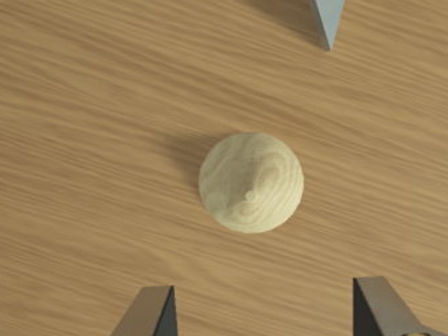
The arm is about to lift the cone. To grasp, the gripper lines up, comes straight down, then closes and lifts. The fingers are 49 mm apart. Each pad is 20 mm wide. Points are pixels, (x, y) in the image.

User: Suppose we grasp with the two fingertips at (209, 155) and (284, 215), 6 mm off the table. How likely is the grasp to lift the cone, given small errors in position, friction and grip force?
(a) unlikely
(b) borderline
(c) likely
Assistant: a
